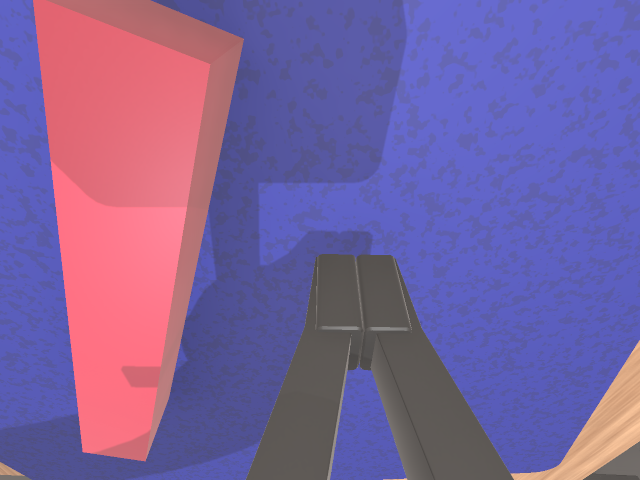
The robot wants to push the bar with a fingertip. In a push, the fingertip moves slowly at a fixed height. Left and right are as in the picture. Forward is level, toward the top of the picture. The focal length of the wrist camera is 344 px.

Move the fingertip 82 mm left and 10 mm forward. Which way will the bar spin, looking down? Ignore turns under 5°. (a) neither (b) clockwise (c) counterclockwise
c

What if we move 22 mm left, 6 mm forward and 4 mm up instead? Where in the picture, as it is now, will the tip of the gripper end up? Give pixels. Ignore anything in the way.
(276, 270)

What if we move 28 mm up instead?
(362, 357)
